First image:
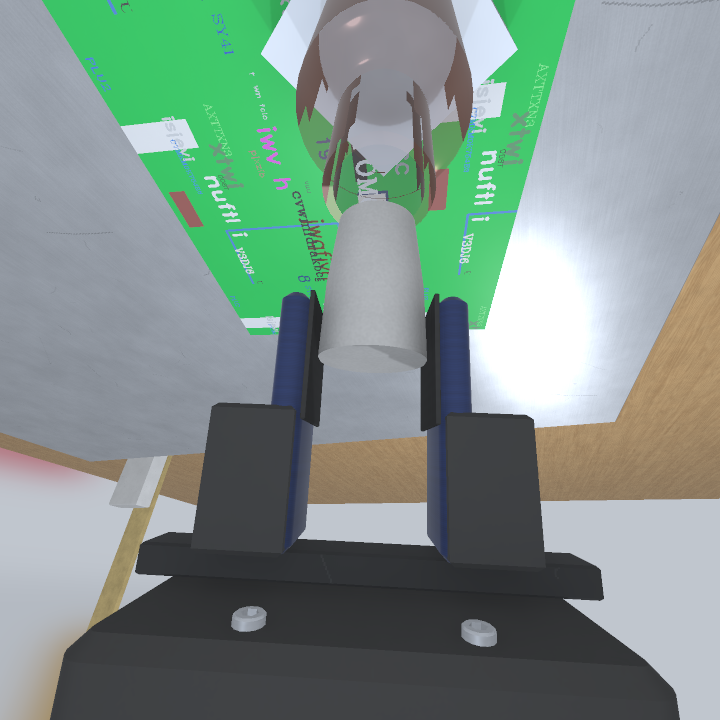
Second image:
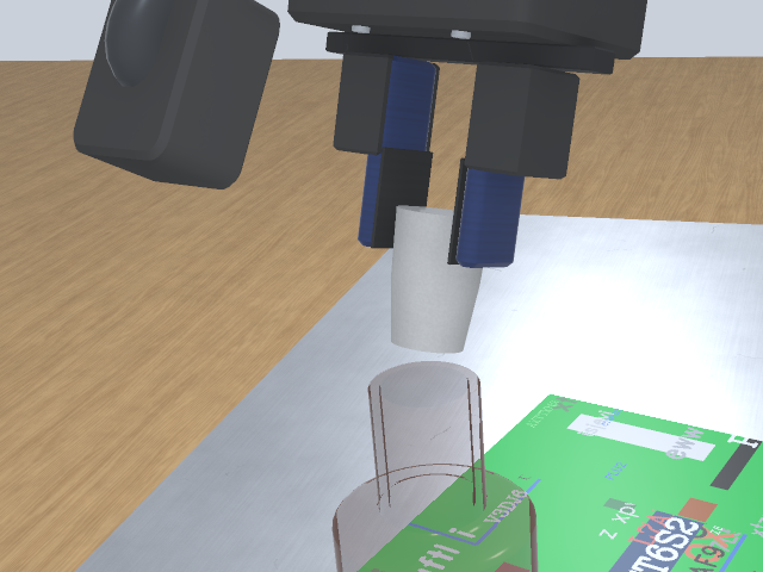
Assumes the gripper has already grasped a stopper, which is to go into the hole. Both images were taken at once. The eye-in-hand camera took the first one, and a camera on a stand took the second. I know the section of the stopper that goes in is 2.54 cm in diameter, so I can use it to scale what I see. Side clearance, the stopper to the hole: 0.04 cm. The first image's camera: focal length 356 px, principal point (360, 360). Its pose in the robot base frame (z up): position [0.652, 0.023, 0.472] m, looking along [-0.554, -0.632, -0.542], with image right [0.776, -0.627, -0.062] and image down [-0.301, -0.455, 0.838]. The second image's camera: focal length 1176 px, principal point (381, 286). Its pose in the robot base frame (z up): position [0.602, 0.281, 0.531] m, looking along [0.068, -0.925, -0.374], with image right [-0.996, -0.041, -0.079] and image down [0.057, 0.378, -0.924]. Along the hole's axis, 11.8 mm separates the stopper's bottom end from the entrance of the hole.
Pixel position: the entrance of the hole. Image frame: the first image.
(378, 192)
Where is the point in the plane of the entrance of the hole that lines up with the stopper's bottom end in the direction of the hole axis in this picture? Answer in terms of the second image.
(429, 382)
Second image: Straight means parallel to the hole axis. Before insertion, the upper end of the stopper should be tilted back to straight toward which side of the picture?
Left
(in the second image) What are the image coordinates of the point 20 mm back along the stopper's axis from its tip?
(435, 276)
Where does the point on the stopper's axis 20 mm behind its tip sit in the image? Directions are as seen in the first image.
(374, 292)
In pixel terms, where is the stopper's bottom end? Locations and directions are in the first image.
(376, 226)
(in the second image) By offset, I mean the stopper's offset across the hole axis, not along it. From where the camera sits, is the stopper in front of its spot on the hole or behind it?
behind
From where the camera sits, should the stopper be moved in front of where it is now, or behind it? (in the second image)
in front
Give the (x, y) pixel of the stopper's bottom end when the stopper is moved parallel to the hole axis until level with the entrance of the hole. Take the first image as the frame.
(378, 200)
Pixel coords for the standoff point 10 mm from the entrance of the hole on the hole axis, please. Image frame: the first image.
(377, 213)
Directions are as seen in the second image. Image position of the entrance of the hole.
(424, 385)
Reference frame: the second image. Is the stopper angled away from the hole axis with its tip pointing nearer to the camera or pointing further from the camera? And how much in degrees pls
14.4° nearer
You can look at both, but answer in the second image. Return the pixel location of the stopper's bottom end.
(427, 345)
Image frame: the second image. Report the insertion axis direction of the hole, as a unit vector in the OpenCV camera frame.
[0.08, 0.92, 0.37]
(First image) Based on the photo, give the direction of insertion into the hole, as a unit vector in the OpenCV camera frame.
[0.06, -0.84, 0.54]
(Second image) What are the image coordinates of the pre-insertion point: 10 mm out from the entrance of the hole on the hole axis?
(421, 354)
